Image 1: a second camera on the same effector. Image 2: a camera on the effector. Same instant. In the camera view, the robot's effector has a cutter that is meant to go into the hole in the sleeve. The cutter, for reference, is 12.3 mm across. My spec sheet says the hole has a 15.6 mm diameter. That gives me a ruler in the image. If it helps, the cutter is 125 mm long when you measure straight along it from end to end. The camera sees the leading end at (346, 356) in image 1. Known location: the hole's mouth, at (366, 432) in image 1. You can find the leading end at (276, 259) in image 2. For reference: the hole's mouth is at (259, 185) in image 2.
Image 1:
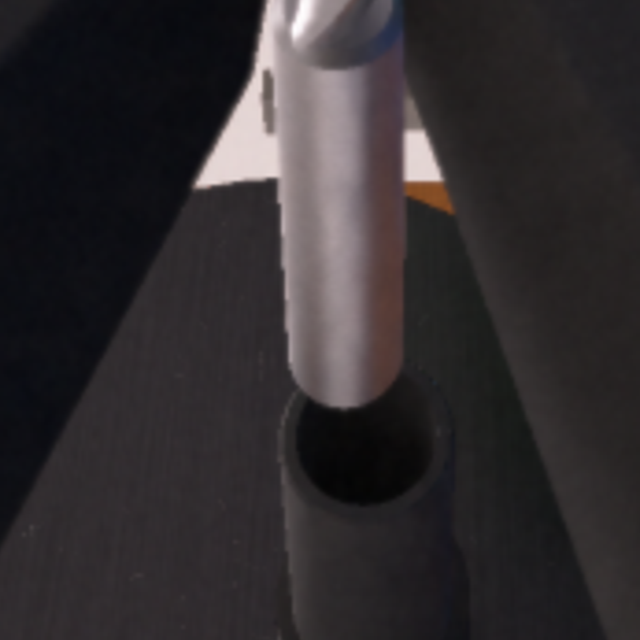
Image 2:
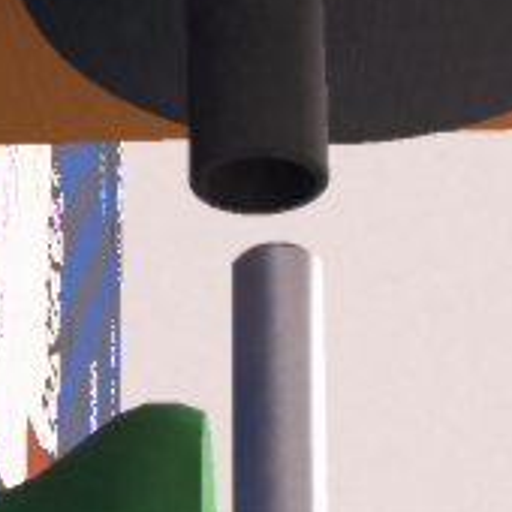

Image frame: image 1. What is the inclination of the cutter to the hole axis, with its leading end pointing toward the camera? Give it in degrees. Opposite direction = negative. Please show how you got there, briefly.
Leading end at (346, 356)
50 mm back along its center line: (338, 50)
If it were straight, that would be at (330, 28)
The difference has a component of 22.3 px toward the camera
At about 8.4 px/mm, that's 22.3 / 8.4 = 2.7 mm
Its tail end leans asin(2.7 / 50) = 3° that way, so its leading end points away from the camera
So: -3
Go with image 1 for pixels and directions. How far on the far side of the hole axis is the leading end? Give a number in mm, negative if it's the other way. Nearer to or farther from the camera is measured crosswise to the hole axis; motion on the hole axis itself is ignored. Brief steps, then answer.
Image 1: leading end at (346, 356), hole at (366, 432)
Image 2: leading end at (276, 259), hole at (259, 185)
Let g be the gap along the axis, d the offset away from image 1's camera, and s the offset to the right in image 1
s ≈ -1.8 mm
In image 1 it looks 7.3 mm out along the axis: 0.51 g + 0.86 d + 0.01 s = 7.3
In image 2 it looks 9.8 mm out along the axis: 0.89 g + 0.45 d + 0.03 s = 9.8
Solving: g = 9.7 mm, d = 2.8 mm
So: 2.8
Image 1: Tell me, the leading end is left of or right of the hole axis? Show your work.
Leading end at (346, 356), hole at (366, 432)
Gap along the axis ≈ 9.6 mm
Pushed straight in, it lands at (349, 410)
Its miss has a component of 16.6 px left
Scale that way ≈ 9.09 px/mm
Offset = 16.6 / 9.09 = 1.8 mm
So: Left
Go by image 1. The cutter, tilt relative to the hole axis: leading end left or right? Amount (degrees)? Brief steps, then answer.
Leading end at (346, 356)
50 mm back along its center line: (338, 50)
If it were straight, that would be at (330, 28)
The difference has a component of 7.1 px right
At about 10.78 px/mm, that's 7.1 / 10.78 = 0.7 mm
Its tail end leans asin(0.7 / 50) = 1° that way, so its leading end points left
So: Left, 1 deg
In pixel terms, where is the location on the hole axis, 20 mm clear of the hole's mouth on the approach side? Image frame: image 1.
(362, 318)
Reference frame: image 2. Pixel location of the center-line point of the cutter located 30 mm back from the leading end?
(278, 467)
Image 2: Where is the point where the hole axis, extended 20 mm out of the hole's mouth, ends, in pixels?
(263, 324)
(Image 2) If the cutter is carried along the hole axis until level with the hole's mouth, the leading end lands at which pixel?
(274, 193)
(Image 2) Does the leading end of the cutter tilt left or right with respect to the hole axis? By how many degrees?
Right, 1 deg
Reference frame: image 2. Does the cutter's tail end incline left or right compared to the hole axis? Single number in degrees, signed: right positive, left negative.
-1
